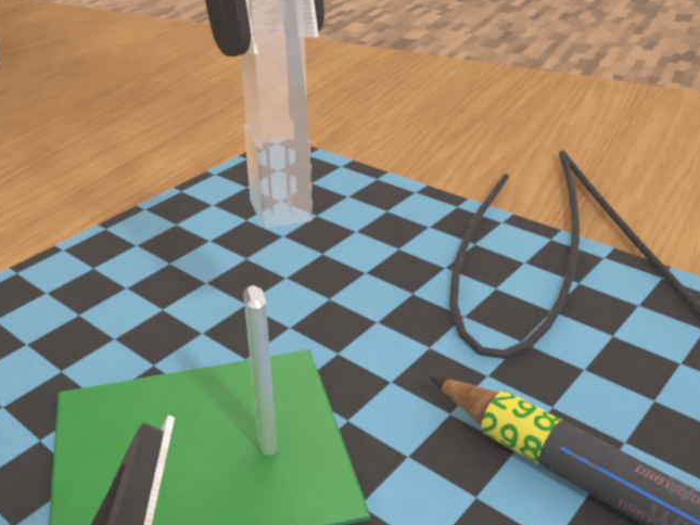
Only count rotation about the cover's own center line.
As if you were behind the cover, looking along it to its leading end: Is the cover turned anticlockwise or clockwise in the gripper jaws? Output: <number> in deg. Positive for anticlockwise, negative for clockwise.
-22
